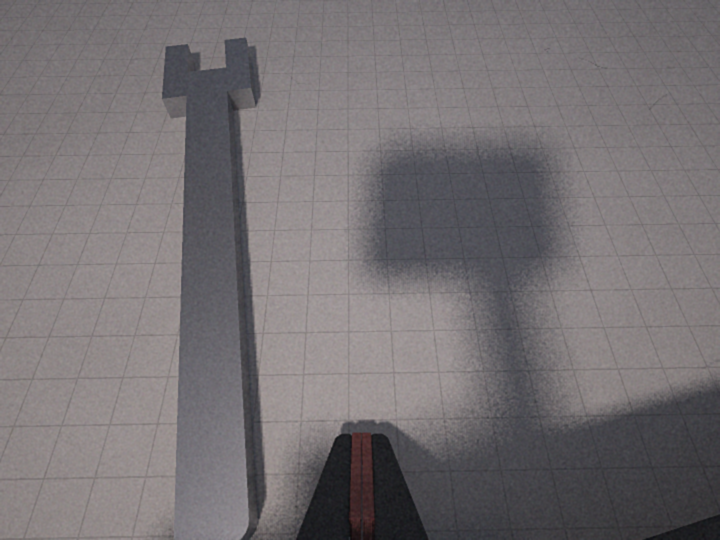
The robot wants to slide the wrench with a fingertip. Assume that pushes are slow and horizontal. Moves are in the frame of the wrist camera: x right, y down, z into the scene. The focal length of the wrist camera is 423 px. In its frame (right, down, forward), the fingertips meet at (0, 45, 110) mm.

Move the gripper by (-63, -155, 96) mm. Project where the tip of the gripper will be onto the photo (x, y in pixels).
(230, 42)

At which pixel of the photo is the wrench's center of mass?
(212, 194)

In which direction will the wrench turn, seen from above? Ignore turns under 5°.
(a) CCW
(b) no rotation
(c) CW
a
